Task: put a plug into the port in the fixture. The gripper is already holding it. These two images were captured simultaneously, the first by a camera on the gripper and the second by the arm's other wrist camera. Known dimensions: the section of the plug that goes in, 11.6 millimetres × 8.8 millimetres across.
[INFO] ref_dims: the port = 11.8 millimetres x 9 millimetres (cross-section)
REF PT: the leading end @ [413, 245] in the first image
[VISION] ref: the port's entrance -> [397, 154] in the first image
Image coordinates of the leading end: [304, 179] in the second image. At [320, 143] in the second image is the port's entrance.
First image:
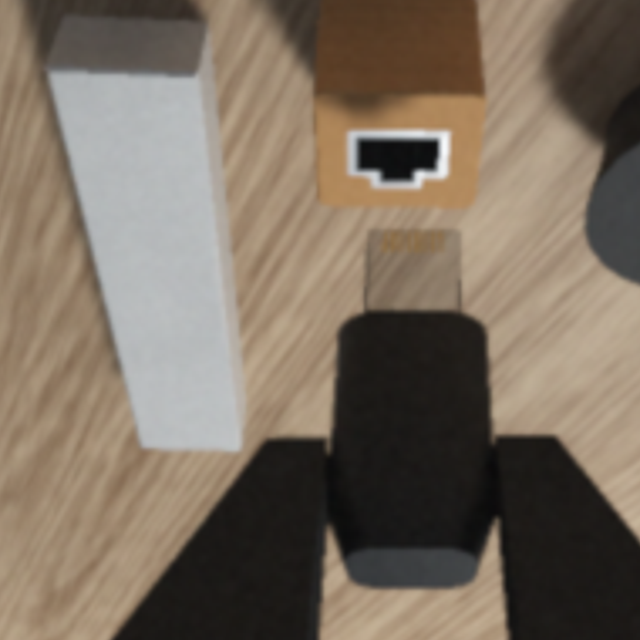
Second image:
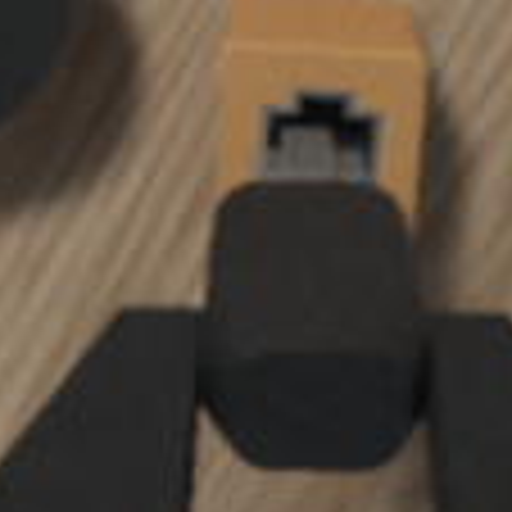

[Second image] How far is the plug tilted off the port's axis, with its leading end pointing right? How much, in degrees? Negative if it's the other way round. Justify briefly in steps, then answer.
Leading end at [304, 179]
30 mm back along its center line: [312, 324]
If it were straight, that would be at [307, 324]
The difference has a component of 5.3 px right
At about 12.39 px/mm, that's 5.3 / 12.39 = 0.4 mm
Its back end leans asin(0.4 / 30) = 1° that way, so its leading end points left
Answer: -1
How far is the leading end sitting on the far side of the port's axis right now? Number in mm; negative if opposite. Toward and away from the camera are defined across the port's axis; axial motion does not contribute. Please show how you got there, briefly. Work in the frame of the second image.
The second image: leading end at [304, 179], port at [320, 143]
The first image: leading end at [413, 245], port at [397, 154]
Let g be the gap along the axis, d the offset away from the second image's camera, and s the offset to the right in the second image
s ≈ -1.8 mm
In the second image it looks 3.6 mm out along the axis: 0.36 g + 0.93 d + 0.02 s = 3.6
In the first image it looks 11.7 mm out along the axis: 0.7 g - 0.71 d + 0.05 s = 11.7
Solving: g = 14.9 mm, d = -1.9 mm
Answer: -1.9
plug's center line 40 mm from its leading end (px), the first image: [411, 541]
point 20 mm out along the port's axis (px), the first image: [397, 266]
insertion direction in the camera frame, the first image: [0.00, -0.73, 0.68]
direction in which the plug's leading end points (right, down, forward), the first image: [0.01, -0.73, 0.68]
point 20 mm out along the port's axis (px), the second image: [324, 217]
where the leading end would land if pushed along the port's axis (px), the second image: [303, 128]
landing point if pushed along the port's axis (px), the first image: [412, 163]
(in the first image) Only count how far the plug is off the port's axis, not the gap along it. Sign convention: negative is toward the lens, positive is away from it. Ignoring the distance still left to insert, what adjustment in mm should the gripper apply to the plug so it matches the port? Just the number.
-1.8
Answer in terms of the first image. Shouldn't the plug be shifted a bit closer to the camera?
Yes
